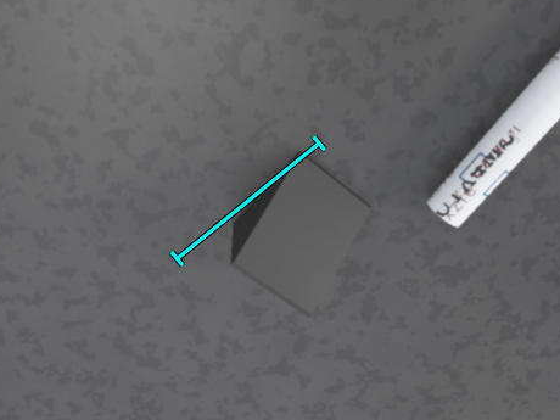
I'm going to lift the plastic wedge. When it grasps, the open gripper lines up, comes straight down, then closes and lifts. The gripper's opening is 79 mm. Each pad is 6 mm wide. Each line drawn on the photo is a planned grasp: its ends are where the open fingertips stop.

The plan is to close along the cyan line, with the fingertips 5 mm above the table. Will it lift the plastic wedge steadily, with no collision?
No.
